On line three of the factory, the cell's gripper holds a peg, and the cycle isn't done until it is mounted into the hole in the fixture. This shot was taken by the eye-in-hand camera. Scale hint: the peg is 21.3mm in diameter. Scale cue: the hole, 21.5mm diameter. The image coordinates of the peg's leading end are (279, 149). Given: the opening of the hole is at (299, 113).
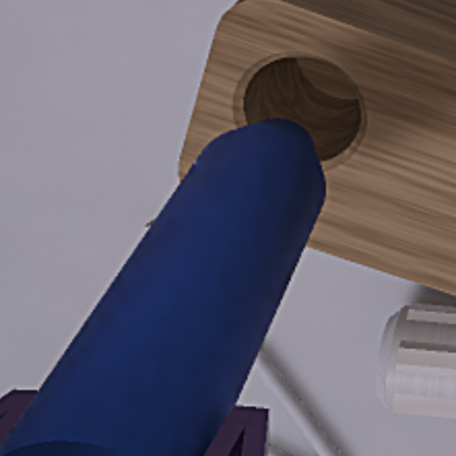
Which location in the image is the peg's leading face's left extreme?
(244, 150)
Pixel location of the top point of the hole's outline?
(293, 59)
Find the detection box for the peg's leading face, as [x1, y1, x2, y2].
[244, 117, 315, 179]
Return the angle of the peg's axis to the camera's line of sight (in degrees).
31
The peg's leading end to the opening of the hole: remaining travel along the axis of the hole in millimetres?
11.4 mm
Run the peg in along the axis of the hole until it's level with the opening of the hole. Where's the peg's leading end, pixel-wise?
(299, 122)
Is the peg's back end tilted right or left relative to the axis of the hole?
right
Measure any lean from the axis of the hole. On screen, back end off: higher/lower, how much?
Lower, 2°
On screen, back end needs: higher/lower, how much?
Higher, 2°
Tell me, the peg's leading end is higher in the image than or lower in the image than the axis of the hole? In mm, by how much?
1.7 mm lower
